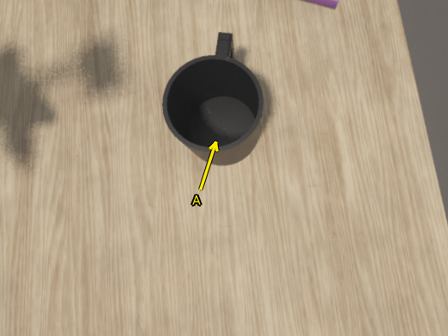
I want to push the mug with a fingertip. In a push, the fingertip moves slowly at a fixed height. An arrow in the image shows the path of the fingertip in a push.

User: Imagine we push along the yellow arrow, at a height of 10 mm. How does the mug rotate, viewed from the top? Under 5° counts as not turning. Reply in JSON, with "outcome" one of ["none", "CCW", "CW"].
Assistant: {"outcome": "none"}

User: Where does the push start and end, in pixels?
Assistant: From (200, 188) to (215, 142)
